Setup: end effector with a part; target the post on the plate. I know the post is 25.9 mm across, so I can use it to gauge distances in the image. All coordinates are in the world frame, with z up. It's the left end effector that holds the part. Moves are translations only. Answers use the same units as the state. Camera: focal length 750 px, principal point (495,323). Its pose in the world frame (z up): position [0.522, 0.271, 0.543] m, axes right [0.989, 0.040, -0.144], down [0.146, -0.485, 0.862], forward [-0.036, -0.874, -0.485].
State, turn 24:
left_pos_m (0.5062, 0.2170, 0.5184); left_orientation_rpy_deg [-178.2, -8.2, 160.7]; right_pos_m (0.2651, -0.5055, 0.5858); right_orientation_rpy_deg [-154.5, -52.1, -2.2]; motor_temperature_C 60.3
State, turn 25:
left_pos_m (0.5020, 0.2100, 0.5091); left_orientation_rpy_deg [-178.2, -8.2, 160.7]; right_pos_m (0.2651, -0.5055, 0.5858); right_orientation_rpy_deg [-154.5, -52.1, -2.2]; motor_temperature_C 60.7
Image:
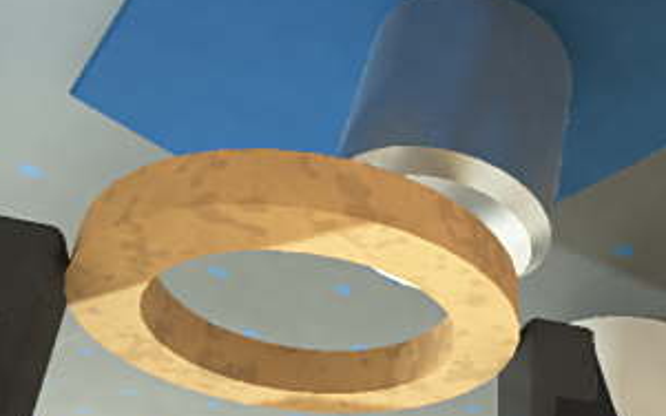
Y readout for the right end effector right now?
-0.5055
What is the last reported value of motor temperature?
60.7 C
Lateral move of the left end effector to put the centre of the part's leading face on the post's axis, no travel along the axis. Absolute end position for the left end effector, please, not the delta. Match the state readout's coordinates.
(0.5118, 0.2039, 0.5091)
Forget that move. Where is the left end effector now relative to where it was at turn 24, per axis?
(-0.0042, -0.0070, -0.0093)
